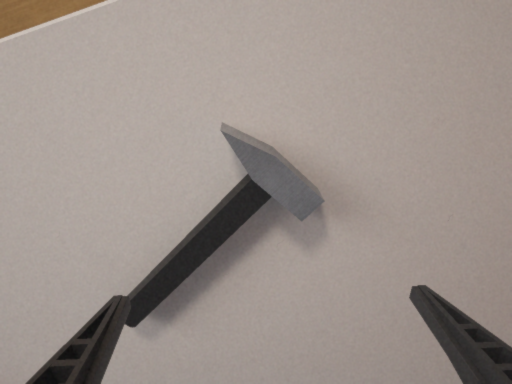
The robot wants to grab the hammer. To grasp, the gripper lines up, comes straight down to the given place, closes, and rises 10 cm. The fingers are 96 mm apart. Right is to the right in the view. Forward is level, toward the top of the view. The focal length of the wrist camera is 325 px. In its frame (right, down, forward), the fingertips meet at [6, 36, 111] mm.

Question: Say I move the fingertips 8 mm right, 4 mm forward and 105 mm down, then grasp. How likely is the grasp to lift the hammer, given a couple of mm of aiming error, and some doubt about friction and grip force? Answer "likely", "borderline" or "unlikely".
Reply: likely
